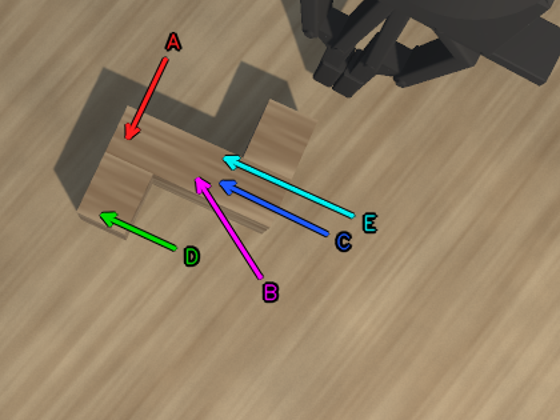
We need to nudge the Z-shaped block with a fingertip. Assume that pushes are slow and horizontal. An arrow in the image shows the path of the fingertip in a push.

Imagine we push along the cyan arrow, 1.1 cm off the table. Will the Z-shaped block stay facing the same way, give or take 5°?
No
